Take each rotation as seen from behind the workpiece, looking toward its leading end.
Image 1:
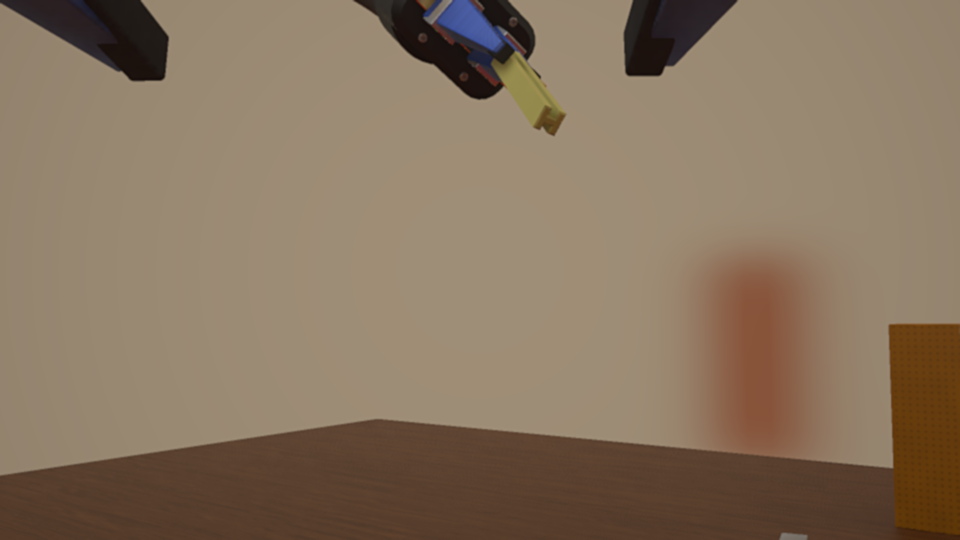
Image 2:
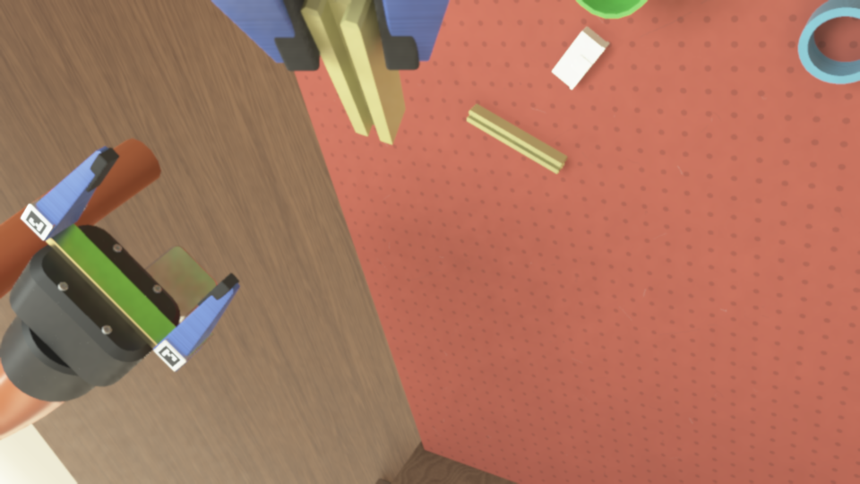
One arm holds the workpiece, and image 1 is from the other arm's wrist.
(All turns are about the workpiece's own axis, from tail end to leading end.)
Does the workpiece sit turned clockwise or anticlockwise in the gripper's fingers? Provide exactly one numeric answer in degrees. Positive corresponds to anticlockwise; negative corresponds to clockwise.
-19
